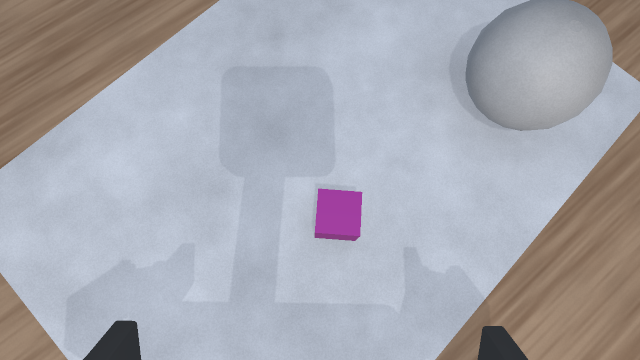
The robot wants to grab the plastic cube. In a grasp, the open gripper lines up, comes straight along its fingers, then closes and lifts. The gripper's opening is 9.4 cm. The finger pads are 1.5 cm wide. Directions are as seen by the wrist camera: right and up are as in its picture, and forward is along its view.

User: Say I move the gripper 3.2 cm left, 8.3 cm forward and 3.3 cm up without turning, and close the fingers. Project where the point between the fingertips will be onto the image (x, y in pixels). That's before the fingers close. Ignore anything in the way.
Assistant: (250, 209)

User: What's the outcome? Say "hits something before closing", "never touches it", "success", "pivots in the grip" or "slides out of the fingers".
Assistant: hits something before closing

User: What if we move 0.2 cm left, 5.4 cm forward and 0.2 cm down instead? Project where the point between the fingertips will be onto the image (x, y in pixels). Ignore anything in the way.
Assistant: (308, 297)

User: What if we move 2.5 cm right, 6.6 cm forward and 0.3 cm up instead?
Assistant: (370, 276)

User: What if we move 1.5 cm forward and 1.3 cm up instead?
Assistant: (311, 286)

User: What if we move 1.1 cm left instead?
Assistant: (271, 349)

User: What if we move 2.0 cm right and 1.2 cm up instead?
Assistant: (381, 306)

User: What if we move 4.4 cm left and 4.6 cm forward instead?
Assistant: (203, 297)
